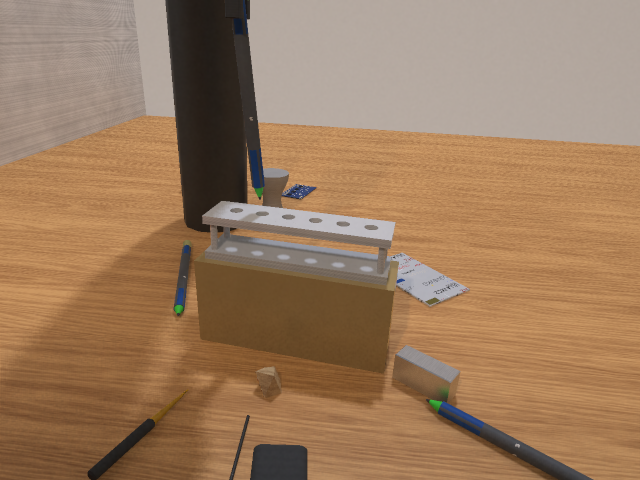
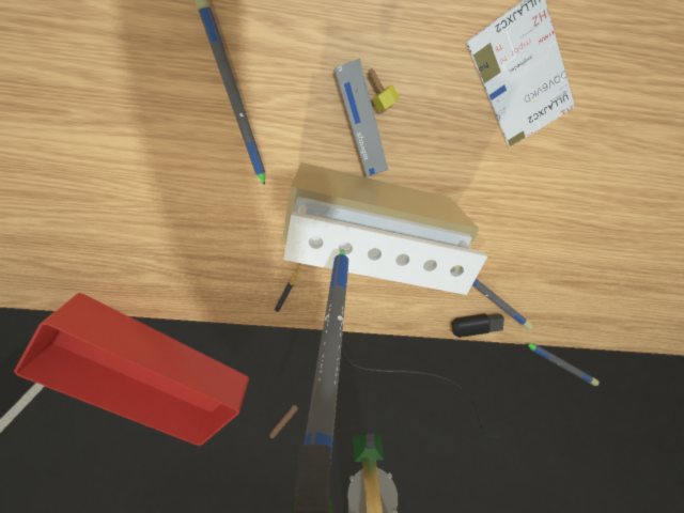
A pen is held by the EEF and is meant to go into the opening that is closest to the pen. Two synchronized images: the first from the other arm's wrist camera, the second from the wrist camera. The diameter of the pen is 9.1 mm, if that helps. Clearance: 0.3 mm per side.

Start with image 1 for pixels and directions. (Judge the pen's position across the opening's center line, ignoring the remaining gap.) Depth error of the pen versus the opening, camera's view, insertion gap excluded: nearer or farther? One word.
farther
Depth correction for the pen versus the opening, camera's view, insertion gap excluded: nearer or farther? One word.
nearer
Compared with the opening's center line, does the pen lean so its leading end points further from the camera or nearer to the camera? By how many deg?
4° further
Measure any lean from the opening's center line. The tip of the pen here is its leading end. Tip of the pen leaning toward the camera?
No
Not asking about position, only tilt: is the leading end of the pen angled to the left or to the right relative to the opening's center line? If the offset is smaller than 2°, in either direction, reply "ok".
right
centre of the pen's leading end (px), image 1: [260, 199]
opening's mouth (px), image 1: [262, 213]
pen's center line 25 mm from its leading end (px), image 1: [256, 167]
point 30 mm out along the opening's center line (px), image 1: [261, 173]
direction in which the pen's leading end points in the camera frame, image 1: [0.04, 0.87, 0.49]
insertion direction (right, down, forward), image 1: [-0.04, 0.91, 0.41]
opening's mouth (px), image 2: [345, 248]
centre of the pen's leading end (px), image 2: [342, 250]
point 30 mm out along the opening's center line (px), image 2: [346, 274]
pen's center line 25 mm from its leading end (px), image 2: [339, 275]
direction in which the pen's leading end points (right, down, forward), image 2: [0.07, -0.56, 0.82]
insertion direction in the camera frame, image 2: [-0.02, -0.50, 0.87]
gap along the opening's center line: 9.1 mm
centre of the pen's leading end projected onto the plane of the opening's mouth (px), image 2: [342, 243]
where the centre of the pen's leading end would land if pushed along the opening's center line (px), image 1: [260, 211]
